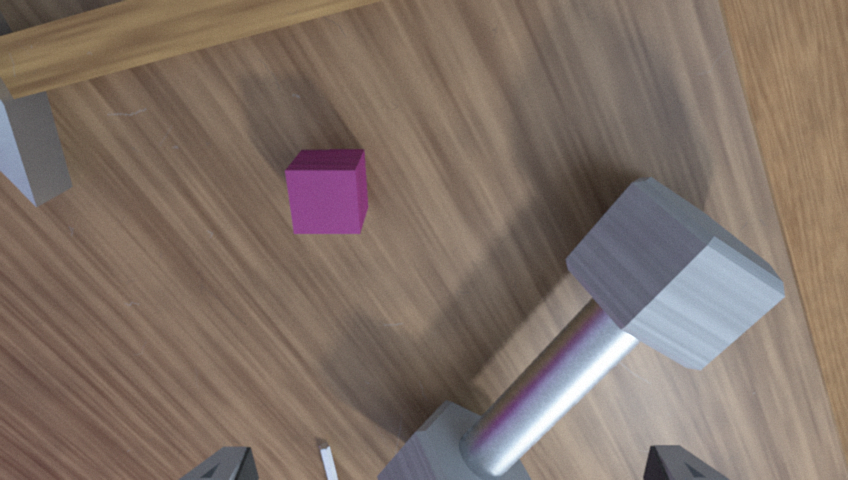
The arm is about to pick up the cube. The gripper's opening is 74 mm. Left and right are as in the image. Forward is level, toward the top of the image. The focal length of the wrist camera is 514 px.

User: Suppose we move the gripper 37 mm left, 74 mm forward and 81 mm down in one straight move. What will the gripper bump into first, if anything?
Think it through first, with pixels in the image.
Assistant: Path of the gripper's tip: [447, 461] to [308, 9]
Height above the table: 128 mm to 48 mm
Nothing is in the way.
Answer: Nothing
